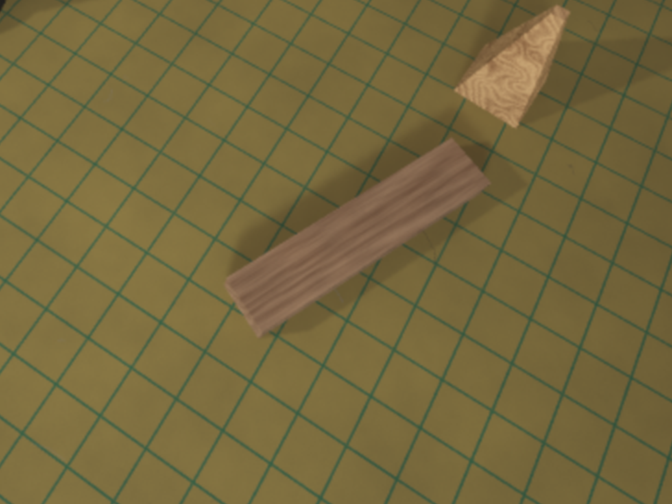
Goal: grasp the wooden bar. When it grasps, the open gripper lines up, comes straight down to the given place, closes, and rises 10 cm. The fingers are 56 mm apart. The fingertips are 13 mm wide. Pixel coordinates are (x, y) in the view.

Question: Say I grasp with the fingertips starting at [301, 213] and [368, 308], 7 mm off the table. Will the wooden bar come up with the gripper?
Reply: Yes.
